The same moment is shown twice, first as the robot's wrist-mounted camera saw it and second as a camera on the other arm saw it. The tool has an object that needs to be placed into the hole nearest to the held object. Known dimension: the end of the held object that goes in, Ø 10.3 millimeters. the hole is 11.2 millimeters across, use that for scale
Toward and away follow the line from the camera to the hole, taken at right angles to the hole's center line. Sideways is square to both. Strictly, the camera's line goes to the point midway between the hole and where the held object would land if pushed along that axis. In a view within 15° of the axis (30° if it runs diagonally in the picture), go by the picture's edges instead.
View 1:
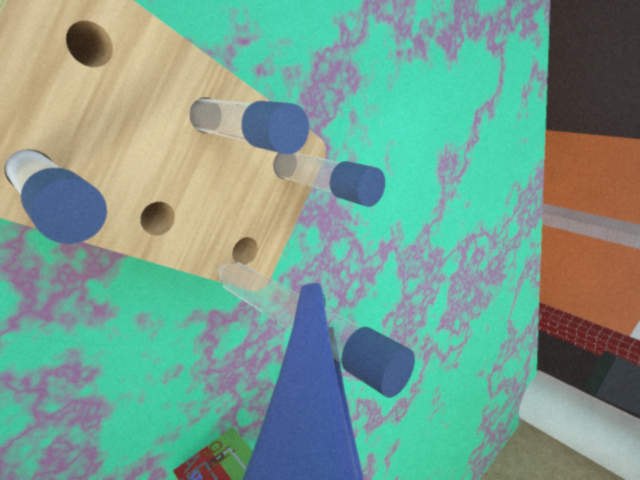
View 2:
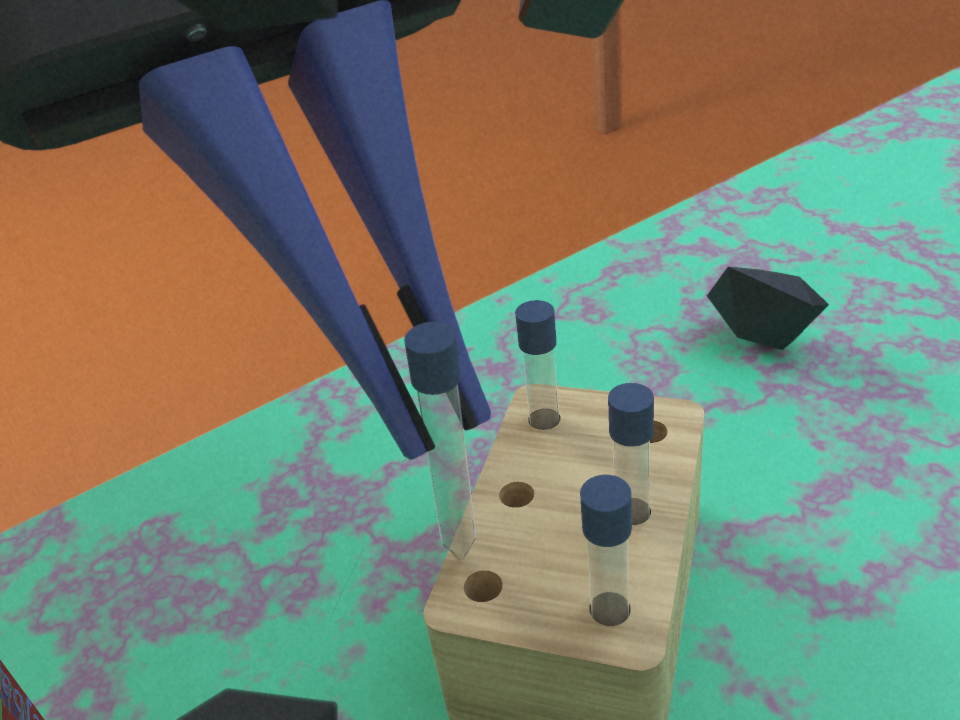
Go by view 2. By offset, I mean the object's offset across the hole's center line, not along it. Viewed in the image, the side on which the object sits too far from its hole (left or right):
Left
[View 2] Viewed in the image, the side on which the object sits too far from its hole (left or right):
Left
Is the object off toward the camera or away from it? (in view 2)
away
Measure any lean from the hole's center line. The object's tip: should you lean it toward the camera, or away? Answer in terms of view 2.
toward
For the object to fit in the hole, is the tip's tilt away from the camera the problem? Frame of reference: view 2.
Yes
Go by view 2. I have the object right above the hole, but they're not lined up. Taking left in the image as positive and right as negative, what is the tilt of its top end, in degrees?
-2°
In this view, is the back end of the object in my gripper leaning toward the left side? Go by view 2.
No
